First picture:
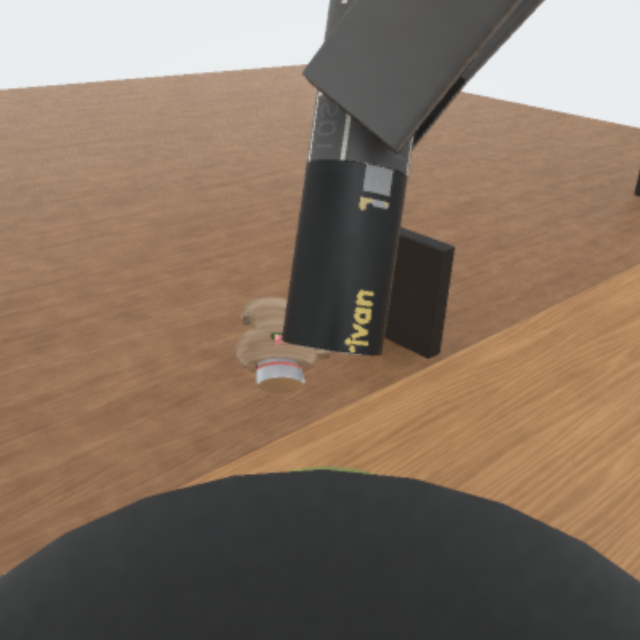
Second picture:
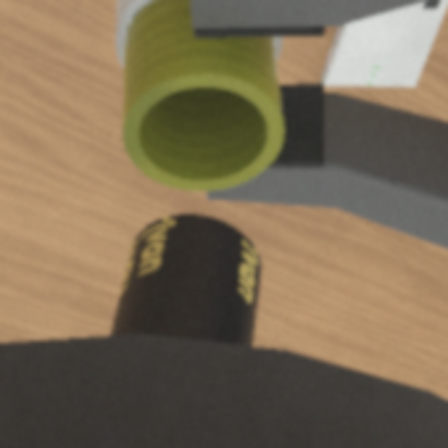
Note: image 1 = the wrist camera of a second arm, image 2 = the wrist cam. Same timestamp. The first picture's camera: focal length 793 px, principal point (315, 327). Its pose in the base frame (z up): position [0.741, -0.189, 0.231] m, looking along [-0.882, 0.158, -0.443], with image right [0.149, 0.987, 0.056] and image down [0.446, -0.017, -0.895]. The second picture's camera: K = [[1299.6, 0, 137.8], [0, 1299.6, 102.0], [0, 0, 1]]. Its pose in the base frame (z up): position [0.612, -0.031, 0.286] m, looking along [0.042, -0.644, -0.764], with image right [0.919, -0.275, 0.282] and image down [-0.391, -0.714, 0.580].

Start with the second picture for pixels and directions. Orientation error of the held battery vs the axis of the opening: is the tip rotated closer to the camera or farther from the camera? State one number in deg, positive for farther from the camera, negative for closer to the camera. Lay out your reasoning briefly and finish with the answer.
Tip at (195, 262)
10 mm back along its center line: (186, 314)
If it were straight, that would be at (197, 320)
The difference has a component of 6.0 px closer to the camera
At about 4.79 px/mm, that's 6.0 / 4.79 = 1.3 mm
Its rear end leans asin(1.3 / 10) = 7° that way, so its tip points farther from the camera
Answer: +7
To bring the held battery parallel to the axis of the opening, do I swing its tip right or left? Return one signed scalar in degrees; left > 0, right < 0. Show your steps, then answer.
Tip at (195, 262)
10 mm back along its center line: (186, 314)
If it were straight, that would be at (197, 320)
The difference has a component of 10.8 px left
At about 7.6 px/mm, that's 10.8 / 7.6 = 1.4 mm
Its rear end leans asin(1.4 / 10) = 8° that way, so its tip points right
Answer: +8
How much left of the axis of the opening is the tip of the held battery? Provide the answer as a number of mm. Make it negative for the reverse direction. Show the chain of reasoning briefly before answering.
Tip at (195, 262), opening at (203, 135)
Gap along the axis ≈ 25.6 mm
Pushed straight in, it lands at (191, 134)
Its miss has a component of 12.1 px left
Scale that way ≈ 6.58 px/mm
Offset = 12.1 / 6.58 = 1.8 mm
Answer: +1.8
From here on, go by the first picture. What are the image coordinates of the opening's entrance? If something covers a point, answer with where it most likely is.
(328, 488)
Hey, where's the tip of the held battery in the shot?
(331, 349)
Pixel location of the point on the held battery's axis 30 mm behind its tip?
(355, 183)
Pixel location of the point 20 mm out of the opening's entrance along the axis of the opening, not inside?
(329, 381)
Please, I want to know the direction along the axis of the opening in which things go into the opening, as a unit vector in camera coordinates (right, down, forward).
[-0.01, 0.99, 0.16]
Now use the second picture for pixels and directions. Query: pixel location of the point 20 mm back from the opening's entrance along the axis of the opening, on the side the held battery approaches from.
(207, 233)
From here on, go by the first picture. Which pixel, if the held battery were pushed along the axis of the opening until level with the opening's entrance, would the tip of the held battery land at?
(330, 485)
